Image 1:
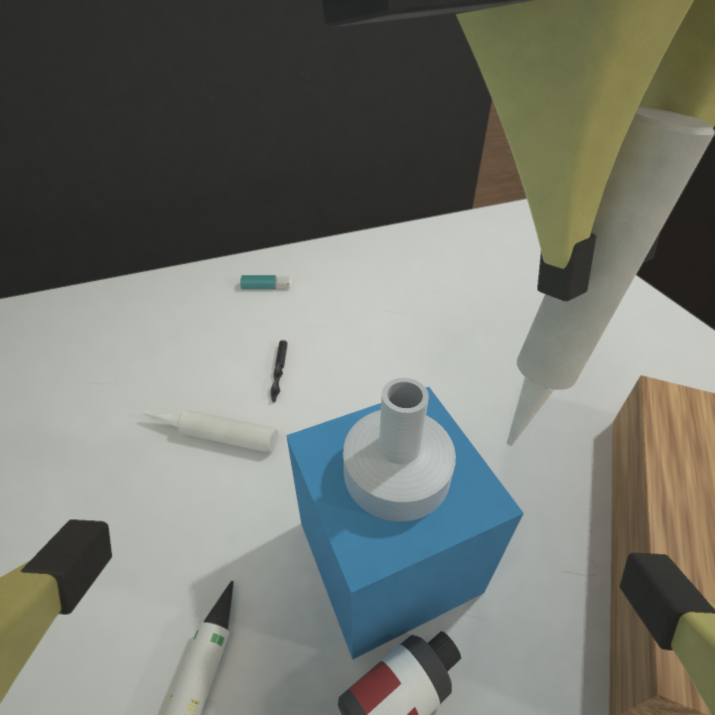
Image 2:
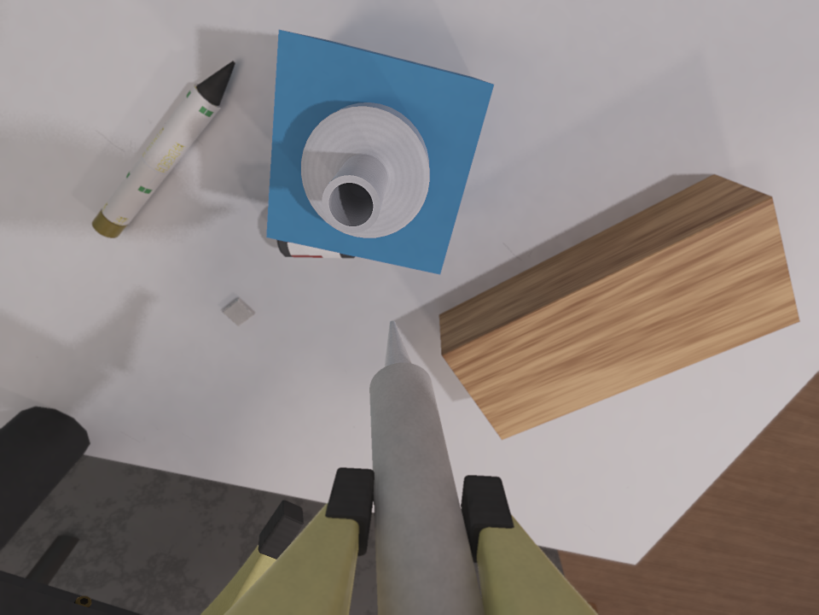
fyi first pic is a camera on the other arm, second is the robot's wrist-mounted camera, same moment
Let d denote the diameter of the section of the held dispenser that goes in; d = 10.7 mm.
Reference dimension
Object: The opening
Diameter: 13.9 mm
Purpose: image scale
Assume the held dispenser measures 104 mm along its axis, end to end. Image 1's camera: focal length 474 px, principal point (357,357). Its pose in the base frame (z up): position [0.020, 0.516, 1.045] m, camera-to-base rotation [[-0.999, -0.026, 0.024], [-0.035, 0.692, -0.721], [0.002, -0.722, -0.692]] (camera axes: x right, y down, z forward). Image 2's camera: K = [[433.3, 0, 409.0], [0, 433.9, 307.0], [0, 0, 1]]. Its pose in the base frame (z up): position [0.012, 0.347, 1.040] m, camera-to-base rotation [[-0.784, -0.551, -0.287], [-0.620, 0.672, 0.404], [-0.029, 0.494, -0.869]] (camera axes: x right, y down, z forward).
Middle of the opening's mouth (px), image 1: (405,394)
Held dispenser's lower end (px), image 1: (509,443)
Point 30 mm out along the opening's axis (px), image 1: (411,337)
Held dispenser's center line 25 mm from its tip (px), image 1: (535,391)
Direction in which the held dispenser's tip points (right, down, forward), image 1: [-0.12, 0.76, 0.63]
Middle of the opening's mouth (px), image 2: (351,205)
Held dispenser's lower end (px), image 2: (392,323)
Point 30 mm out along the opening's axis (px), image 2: (333,239)
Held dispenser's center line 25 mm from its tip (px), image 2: (398,367)
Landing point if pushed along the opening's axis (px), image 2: (393,318)
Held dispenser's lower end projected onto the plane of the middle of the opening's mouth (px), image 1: (507,449)

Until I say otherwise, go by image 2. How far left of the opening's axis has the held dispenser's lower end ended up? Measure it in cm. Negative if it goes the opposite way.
-2.3

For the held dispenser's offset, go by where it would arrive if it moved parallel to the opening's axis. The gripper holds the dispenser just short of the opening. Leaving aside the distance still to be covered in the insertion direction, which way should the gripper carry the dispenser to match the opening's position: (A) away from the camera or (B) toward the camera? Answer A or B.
B

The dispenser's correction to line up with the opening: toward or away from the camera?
Toward
